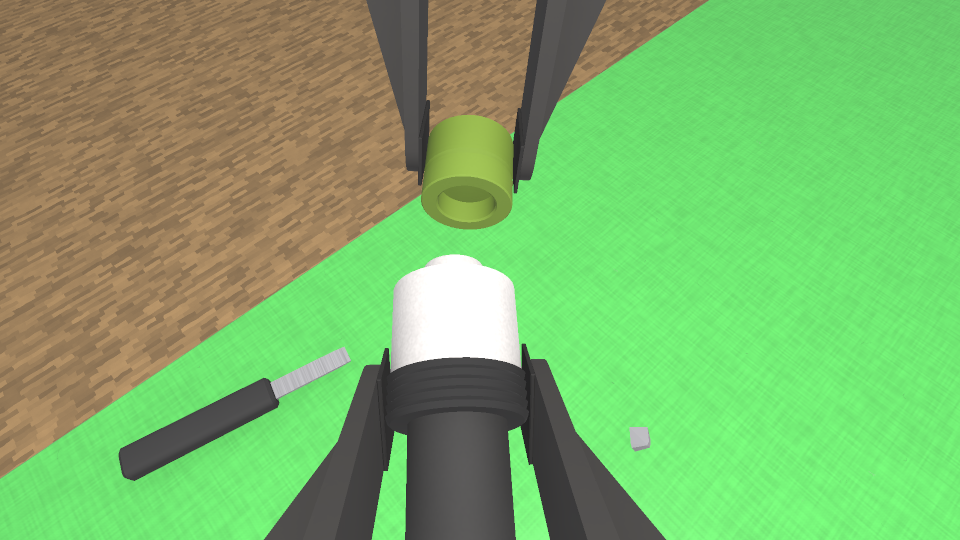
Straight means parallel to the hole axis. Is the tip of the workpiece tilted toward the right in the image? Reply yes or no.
no
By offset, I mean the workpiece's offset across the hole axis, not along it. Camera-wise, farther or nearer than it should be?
Nearer
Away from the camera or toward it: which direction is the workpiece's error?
Toward the camera.
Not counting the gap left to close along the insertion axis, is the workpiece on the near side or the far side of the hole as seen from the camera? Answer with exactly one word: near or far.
near
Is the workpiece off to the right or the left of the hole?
It's off to the left.
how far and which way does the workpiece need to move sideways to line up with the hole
2 mm right
